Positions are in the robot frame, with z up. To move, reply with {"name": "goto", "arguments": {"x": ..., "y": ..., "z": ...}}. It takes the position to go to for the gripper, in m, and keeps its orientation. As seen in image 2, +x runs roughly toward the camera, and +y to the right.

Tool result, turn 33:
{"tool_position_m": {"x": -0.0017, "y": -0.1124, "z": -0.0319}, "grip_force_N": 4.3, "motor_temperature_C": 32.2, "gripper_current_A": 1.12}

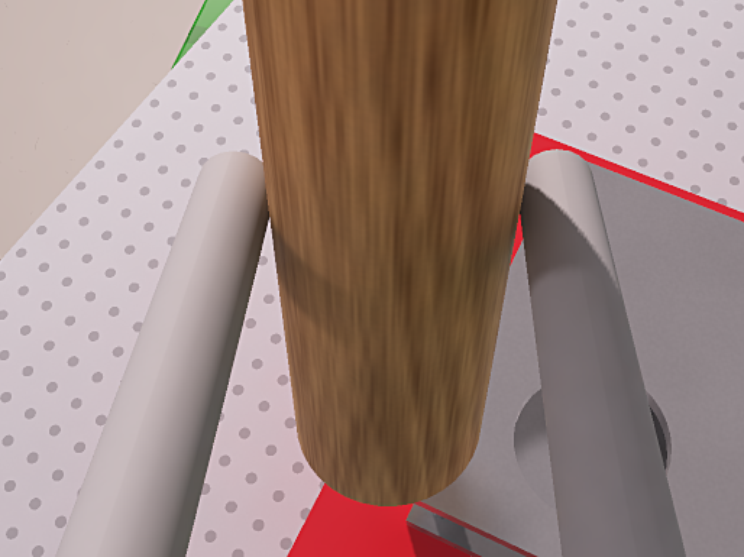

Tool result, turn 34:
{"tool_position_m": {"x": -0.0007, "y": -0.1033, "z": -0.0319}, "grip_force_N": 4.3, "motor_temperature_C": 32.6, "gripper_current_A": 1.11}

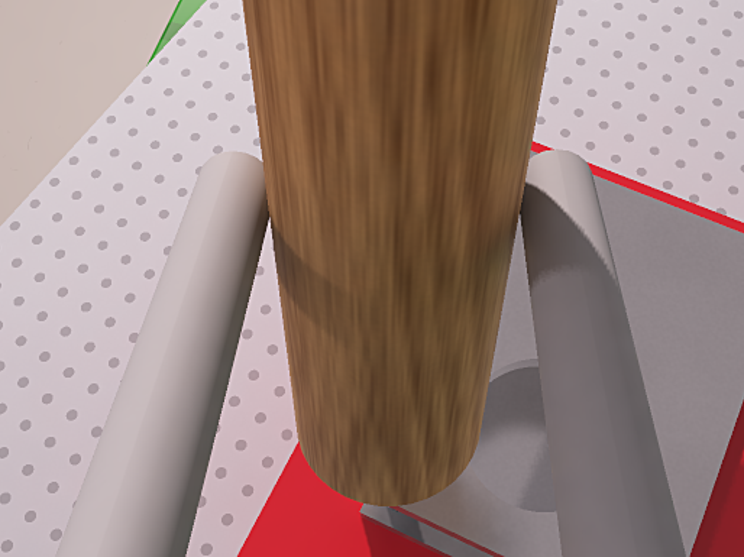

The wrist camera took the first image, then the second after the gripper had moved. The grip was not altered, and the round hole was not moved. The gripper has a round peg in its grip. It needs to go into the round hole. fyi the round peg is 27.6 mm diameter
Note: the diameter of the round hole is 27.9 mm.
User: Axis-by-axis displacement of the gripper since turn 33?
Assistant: {"x": 0.0010, "y": 0.0091, "z": 0.0000}
